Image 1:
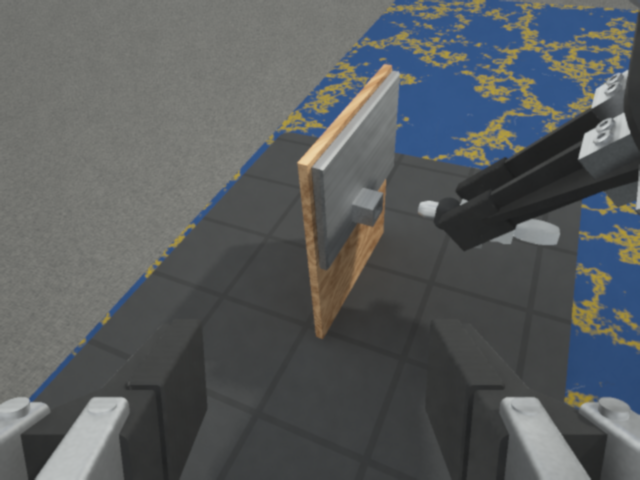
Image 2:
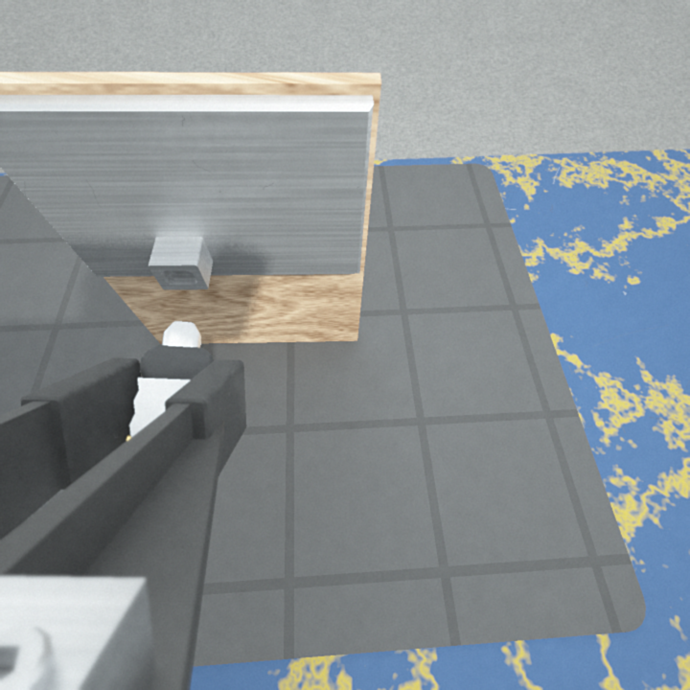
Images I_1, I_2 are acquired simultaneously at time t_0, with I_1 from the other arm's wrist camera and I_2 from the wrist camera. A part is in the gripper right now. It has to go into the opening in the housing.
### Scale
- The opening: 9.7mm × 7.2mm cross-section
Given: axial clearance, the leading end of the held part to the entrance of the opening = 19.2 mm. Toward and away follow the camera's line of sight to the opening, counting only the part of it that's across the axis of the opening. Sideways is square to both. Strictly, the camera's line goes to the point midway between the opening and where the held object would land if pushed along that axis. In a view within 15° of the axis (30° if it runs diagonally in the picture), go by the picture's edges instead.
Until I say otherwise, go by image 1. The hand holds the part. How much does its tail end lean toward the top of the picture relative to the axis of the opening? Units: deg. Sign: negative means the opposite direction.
3

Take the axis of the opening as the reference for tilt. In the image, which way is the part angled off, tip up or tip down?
Tip down

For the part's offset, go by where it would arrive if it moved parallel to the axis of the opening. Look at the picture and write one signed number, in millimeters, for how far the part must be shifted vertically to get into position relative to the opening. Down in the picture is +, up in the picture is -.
+6.2 mm

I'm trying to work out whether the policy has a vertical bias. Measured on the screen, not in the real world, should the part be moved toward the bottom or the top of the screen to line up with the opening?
Bottom

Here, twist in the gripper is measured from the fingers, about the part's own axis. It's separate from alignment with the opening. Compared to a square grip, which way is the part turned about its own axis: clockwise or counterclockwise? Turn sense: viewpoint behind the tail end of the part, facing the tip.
clockwise

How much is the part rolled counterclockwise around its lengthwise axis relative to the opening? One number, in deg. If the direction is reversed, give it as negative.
-18

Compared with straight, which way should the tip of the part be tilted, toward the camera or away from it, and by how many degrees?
Away from the camera, 3°

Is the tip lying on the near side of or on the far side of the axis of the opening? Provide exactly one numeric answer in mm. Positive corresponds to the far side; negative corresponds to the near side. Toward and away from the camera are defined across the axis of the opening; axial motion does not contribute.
2.2
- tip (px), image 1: (419, 207)
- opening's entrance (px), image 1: (378, 210)
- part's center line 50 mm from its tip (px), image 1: (527, 229)
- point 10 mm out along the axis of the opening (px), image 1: (397, 215)
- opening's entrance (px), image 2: (179, 278)
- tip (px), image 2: (184, 326)
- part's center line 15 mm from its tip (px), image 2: (178, 375)
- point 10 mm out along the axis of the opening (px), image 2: (173, 305)
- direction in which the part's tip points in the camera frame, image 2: [-0.10, -0.88, 0.47]
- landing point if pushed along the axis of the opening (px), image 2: (194, 271)
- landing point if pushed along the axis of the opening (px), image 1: (382, 198)

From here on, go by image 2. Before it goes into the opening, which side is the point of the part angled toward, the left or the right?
It's angled toward the left.

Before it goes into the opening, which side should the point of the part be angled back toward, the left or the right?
It should be angled back toward the right.
